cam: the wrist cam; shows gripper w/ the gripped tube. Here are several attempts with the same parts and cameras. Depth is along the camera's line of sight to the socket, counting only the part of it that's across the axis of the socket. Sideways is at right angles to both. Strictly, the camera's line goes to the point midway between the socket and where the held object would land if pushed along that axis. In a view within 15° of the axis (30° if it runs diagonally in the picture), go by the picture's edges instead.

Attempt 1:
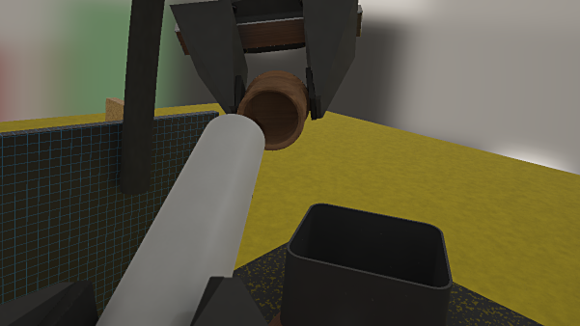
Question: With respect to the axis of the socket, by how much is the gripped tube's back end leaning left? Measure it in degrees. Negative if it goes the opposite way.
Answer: -5
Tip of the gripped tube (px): [234, 140]
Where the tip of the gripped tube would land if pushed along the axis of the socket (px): [248, 117]

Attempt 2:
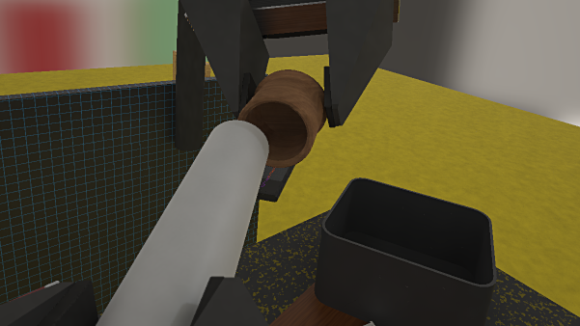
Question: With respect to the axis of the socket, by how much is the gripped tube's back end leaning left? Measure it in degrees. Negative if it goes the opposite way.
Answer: -8
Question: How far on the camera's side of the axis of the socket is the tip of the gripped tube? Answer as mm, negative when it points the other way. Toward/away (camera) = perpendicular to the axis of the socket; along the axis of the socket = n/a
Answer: -8.4
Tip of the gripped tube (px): [238, 147]
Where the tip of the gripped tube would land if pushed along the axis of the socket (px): [243, 140]

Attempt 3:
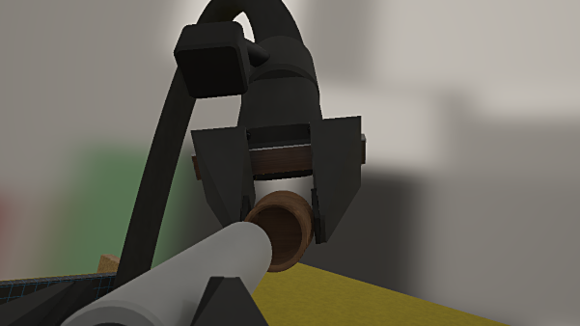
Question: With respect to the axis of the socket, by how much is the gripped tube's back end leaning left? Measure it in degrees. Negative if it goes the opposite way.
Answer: 0
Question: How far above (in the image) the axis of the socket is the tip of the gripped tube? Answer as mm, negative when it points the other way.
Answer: -0.7
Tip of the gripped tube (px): [242, 253]
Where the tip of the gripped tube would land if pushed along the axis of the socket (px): [255, 238]

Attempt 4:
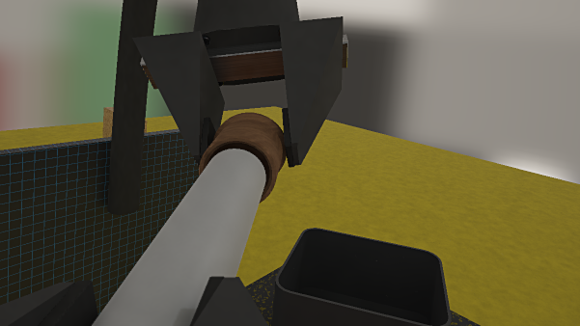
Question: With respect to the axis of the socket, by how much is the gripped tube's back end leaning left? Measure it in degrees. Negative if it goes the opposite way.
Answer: 0
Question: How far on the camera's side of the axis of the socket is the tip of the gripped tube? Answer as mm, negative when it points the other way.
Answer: 0.0
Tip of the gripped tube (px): [236, 176]
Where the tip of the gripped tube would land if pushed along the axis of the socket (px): [237, 173]

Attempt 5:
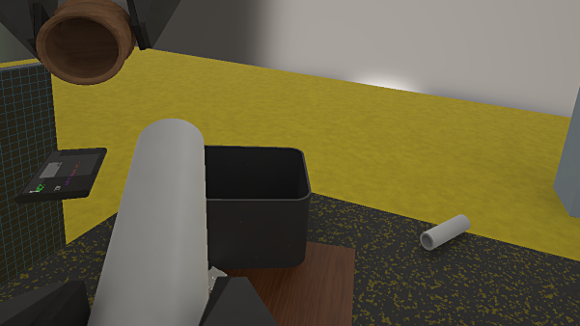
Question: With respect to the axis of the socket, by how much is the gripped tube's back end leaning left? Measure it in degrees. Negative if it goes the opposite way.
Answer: 2
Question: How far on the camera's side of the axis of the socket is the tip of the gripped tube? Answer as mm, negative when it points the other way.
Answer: -12.7
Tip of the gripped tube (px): [171, 146]
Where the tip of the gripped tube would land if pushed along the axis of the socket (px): [171, 105]

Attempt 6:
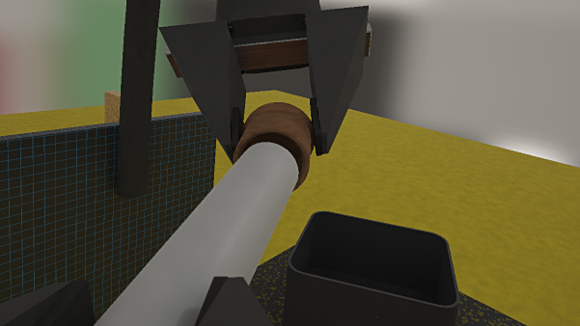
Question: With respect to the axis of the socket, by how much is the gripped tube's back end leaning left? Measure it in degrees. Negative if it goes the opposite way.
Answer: 9
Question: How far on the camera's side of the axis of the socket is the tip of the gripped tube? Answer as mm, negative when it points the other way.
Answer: 0.3
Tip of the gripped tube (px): [269, 170]
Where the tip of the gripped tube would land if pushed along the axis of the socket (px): [271, 162]

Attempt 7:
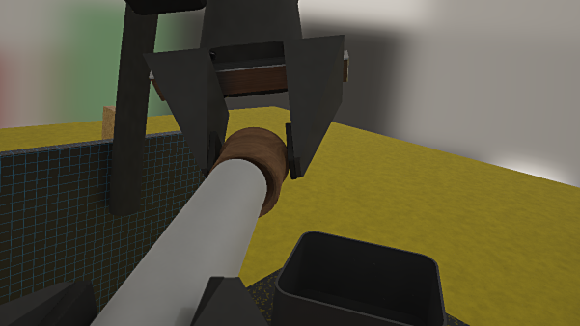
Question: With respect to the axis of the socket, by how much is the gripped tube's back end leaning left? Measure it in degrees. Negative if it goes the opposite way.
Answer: 2
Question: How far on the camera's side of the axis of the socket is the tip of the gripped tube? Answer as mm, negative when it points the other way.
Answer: 3.5
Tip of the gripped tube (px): [237, 187]
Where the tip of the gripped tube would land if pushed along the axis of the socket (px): [242, 176]

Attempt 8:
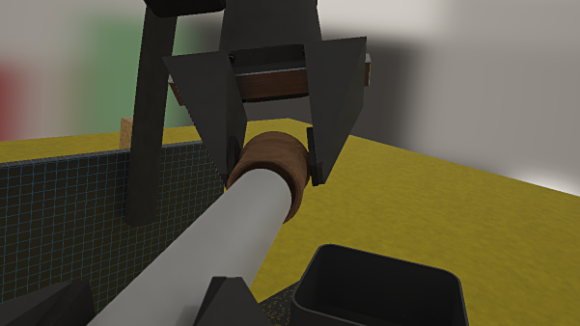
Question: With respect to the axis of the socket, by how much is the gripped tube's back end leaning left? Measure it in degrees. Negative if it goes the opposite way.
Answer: 7
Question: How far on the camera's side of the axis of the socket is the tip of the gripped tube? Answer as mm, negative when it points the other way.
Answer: 0.0
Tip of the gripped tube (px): [262, 197]
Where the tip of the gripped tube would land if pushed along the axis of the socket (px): [264, 193]
